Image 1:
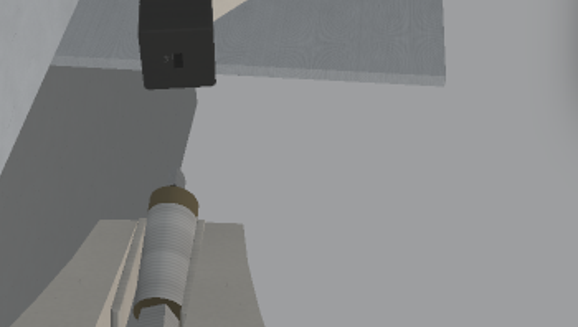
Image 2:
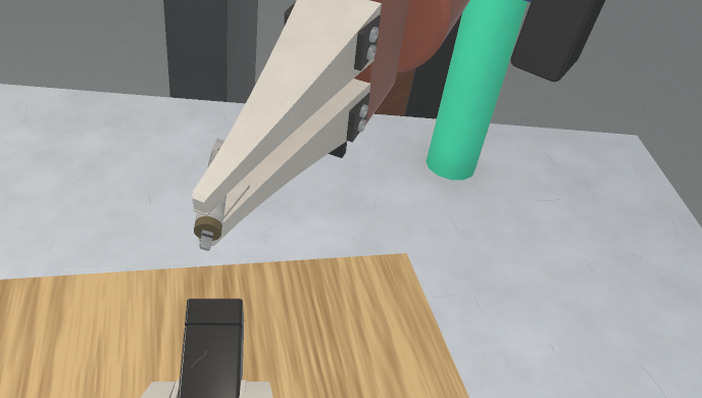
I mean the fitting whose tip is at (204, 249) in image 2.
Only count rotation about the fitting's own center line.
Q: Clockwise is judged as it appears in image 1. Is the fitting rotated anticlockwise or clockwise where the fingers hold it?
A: anticlockwise

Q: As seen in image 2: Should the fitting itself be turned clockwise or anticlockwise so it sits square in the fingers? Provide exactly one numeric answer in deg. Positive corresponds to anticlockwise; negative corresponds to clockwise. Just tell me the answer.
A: +22

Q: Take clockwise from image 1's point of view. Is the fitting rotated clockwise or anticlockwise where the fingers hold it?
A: anticlockwise

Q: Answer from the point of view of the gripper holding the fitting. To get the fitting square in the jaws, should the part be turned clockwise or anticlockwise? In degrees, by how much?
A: clockwise, 22°

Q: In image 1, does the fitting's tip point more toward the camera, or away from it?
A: away
